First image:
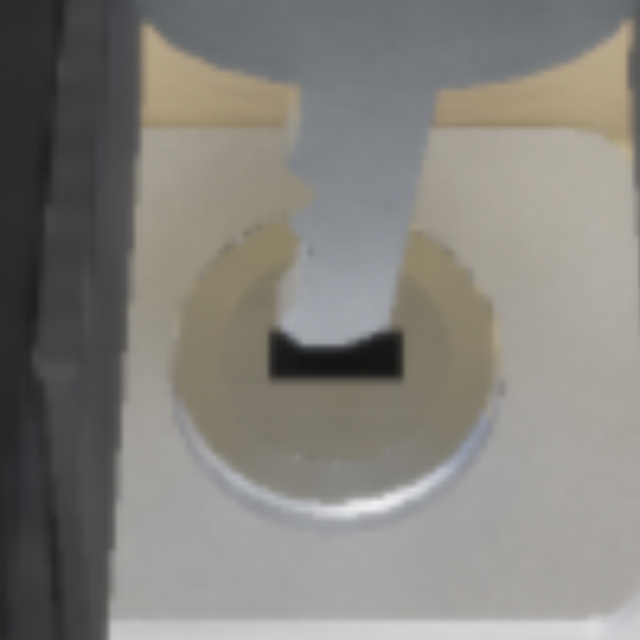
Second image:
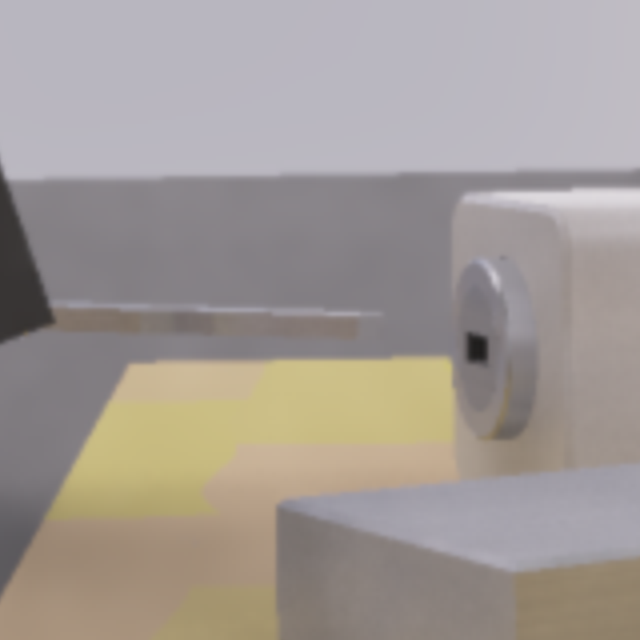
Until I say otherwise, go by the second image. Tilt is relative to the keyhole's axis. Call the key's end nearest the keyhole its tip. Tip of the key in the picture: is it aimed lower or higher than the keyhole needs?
lower
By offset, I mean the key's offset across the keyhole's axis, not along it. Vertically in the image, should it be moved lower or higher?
Lower
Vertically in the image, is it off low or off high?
High
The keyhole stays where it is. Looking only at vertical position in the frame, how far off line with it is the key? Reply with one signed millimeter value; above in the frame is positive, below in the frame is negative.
+2.6 mm
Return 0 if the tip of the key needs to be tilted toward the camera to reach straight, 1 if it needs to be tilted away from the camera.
1
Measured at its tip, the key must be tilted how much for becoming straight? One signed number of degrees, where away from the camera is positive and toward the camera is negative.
+4°
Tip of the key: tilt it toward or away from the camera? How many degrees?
Away, 4°
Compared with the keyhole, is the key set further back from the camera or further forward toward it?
Further forward
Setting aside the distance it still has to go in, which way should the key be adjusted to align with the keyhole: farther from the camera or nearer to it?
Farther
